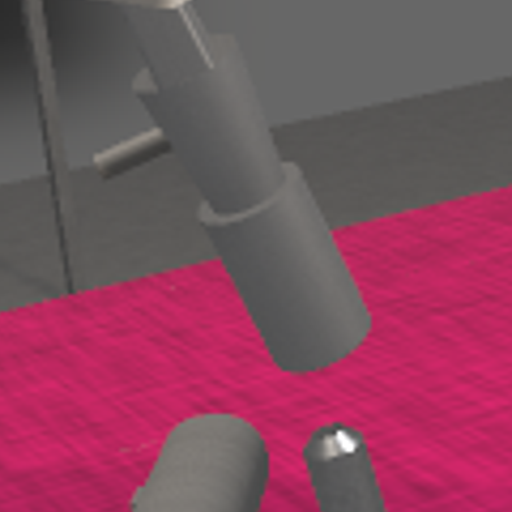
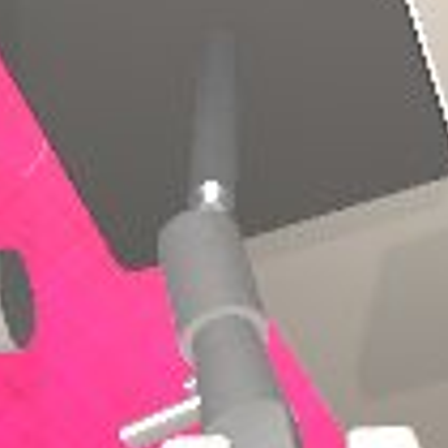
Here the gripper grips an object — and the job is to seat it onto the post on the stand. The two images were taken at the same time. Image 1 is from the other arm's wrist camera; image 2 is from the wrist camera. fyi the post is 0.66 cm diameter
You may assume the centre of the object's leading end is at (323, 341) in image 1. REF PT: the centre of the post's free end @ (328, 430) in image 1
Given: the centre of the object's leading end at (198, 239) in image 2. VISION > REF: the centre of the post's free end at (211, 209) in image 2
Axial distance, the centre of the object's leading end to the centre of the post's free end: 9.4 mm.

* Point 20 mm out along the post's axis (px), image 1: (272, 253)
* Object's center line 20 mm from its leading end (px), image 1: (242, 179)
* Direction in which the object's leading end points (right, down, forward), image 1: [0.39, 0.82, 0.42]
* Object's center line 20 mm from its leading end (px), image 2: (227, 348)
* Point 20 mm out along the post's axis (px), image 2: (205, 303)
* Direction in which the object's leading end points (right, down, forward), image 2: [-0.31, -0.60, 0.74]
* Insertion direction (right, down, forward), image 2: [-0.10, -0.55, 0.83]
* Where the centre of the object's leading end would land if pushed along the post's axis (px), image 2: (201, 198)
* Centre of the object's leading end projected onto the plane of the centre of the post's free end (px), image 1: (348, 422)
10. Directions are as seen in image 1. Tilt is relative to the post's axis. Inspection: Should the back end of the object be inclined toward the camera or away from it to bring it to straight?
The back end should be inclined 9.8° away from the camera.
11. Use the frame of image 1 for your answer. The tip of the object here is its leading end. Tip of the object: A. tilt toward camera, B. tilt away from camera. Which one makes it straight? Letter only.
A
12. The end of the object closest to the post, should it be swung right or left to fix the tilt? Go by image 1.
It should be swung left.
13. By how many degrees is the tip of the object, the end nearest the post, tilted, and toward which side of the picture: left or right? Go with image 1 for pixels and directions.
8.3° to the right
